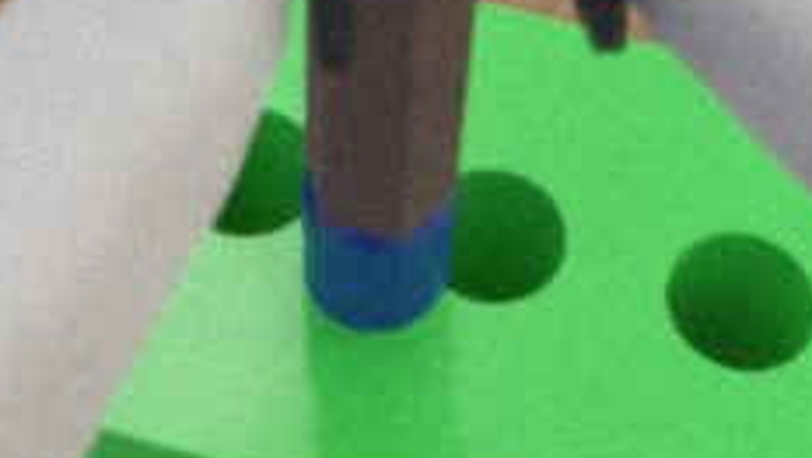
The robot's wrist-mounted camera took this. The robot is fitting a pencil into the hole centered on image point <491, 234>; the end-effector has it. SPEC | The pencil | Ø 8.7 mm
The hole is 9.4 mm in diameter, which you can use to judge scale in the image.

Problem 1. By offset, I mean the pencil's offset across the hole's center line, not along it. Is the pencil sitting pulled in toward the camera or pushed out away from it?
Pulled in toward the camera, 4 mm.

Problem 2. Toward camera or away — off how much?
4 mm toward the camera.

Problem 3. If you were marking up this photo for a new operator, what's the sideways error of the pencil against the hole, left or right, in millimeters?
Left, 7 mm

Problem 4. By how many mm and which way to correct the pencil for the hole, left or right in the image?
7 mm right
